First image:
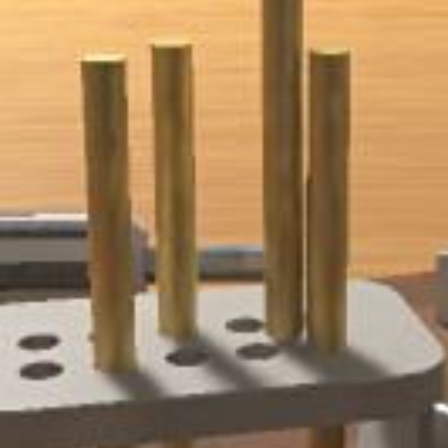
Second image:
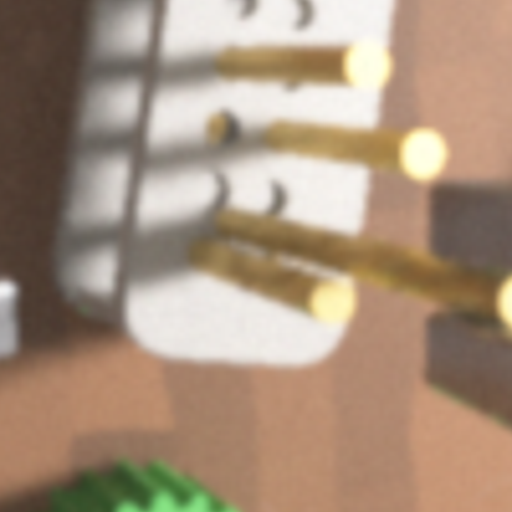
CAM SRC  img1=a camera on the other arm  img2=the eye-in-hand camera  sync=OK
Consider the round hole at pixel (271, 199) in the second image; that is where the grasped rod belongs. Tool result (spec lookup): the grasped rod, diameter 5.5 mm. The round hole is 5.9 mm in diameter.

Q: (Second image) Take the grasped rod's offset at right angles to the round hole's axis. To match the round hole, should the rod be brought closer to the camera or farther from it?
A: Farther

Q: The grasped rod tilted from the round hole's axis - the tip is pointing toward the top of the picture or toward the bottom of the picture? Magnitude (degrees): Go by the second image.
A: Down, 0.5°

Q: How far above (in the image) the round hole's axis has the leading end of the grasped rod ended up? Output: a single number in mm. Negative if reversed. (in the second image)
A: -5.1
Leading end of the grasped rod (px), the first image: (284, 331)
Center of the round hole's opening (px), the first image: (245, 325)
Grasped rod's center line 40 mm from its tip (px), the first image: (282, 42)
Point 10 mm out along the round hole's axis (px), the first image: (244, 258)
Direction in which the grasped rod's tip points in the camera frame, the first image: [0.00, 0.96, 0.27]
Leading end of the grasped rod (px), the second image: (231, 224)
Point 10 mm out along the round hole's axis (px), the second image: (301, 206)
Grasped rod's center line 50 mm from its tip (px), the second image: (406, 270)
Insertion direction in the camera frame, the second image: [-0.45, -0.03, 0.89]
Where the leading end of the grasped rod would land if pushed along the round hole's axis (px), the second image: (228, 223)
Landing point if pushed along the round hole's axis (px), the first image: (284, 340)
